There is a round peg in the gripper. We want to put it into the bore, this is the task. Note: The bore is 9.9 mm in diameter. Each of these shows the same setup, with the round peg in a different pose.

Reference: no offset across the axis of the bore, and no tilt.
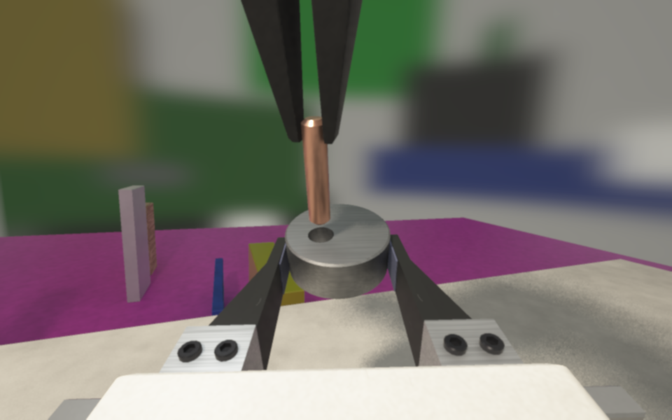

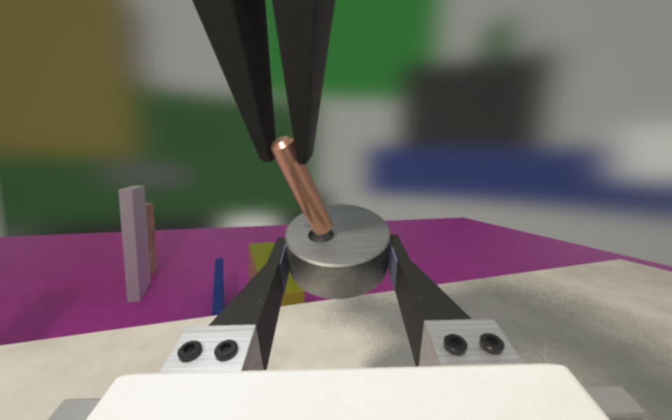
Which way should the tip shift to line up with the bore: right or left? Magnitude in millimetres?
left, 1.4 mm

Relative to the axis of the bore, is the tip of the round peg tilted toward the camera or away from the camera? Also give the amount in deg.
away, 2°
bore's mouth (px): [320, 234]

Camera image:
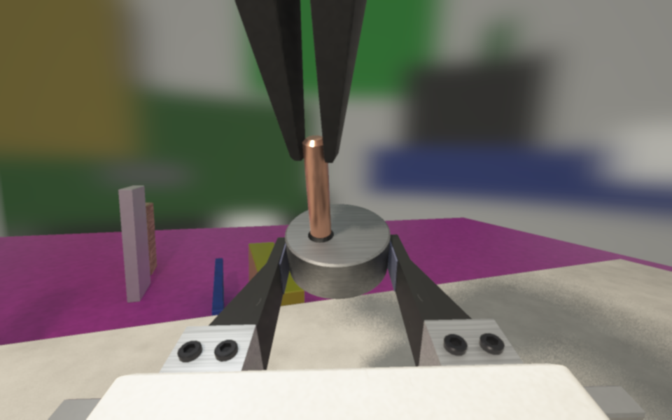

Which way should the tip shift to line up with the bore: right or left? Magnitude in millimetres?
left, 0.1 mm

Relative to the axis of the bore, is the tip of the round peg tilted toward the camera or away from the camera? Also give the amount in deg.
0°
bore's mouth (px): [320, 234]

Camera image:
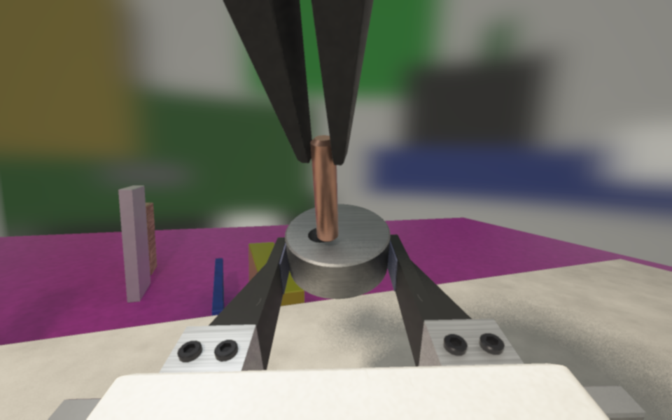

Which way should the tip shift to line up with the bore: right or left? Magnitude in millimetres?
left, 2.5 mm

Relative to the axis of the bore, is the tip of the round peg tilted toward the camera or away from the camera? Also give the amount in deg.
0°
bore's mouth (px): [320, 234]

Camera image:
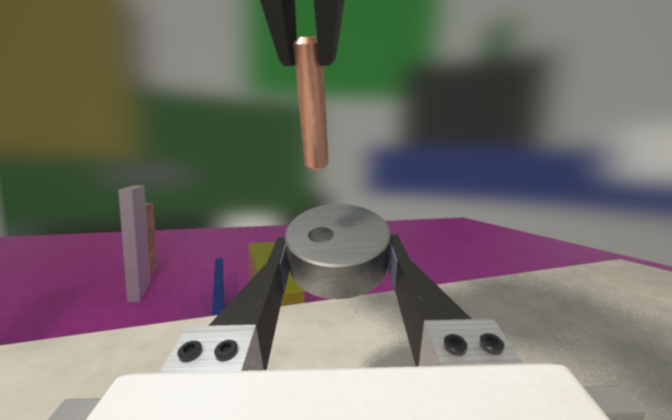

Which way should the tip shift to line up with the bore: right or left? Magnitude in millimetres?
left, 0.1 mm

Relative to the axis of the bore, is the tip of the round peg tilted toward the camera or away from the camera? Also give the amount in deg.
0°
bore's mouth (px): [320, 234]

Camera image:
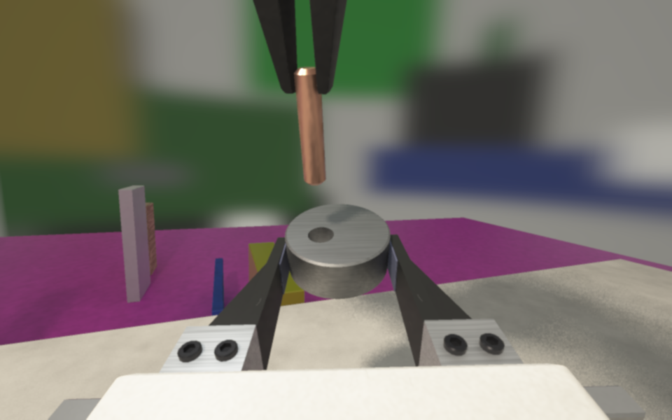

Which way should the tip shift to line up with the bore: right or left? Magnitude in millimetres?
right, 0.8 mm

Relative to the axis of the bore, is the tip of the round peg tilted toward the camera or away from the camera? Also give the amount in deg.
away, 1°
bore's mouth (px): [320, 234]
